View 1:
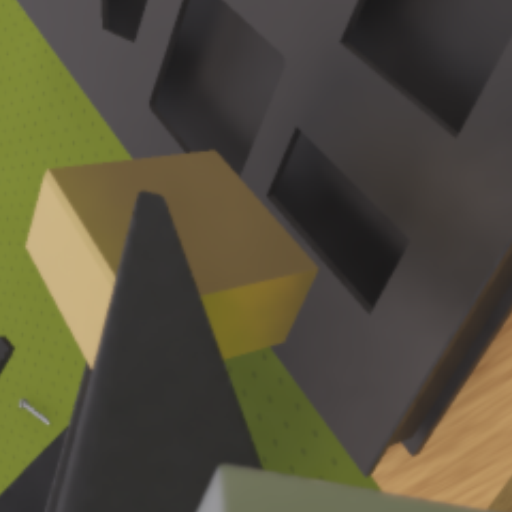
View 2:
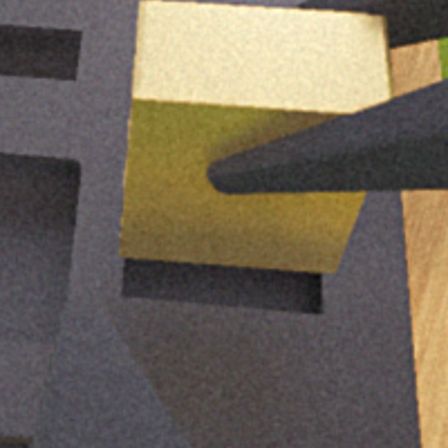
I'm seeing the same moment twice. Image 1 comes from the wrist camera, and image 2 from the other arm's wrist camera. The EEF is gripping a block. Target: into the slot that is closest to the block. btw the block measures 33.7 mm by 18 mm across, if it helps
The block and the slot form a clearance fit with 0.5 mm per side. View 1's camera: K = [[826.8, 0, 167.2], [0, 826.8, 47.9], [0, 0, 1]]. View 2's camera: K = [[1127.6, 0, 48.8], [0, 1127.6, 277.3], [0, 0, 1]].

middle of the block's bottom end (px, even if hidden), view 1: (251, 240)
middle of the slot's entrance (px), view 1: (331, 216)
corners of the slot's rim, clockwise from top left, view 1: (296, 126), (410, 240), (369, 315), (266, 196)
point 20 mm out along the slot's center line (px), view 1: (253, 230)
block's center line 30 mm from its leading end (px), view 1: (115, 266)
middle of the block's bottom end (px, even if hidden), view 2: (226, 222)
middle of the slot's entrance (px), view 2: (223, 260)
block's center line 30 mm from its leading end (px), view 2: (254, 95)
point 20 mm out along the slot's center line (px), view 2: (238, 191)
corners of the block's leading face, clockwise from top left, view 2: (130, 175), (323, 190), (327, 271), (124, 255)
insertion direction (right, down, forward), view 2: [0.00, 0.55, 0.84]
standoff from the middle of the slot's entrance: 17.4 mm
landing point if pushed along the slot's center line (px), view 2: (213, 281)
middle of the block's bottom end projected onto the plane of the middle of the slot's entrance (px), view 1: (318, 227)

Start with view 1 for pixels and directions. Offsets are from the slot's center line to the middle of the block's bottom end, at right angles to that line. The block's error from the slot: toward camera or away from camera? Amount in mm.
Away from camera, 4.5 mm.

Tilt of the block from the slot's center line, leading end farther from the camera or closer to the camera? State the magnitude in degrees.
0°

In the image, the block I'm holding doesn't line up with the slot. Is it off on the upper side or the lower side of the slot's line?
lower

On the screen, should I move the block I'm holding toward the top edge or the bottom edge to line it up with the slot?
top
